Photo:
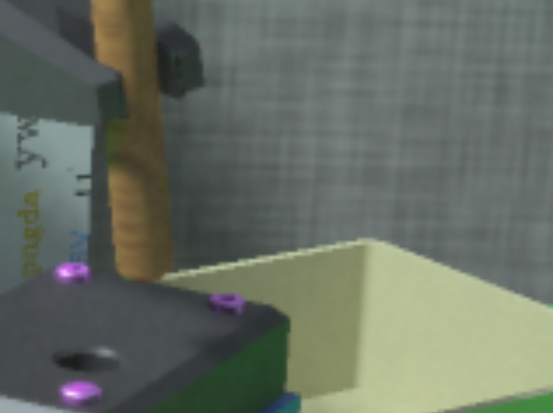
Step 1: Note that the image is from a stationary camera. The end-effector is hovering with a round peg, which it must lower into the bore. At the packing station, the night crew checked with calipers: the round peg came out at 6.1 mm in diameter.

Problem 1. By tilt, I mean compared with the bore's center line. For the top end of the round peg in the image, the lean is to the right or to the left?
left
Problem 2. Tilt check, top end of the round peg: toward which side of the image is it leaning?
Left
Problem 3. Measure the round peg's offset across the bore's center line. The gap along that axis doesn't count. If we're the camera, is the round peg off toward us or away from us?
away from us
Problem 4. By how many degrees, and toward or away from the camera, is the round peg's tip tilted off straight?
7.4 degrees, away from the camera.
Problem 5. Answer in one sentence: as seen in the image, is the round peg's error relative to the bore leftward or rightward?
Its error is rightward.
